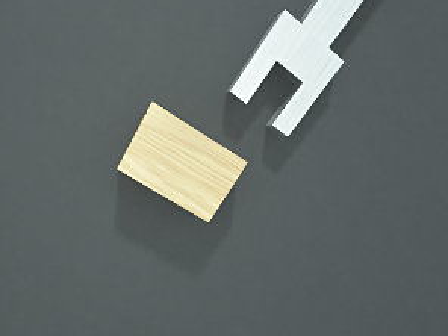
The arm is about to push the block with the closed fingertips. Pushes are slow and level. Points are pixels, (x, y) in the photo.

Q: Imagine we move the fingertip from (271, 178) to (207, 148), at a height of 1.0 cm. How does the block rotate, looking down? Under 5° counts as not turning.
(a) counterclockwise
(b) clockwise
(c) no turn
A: a
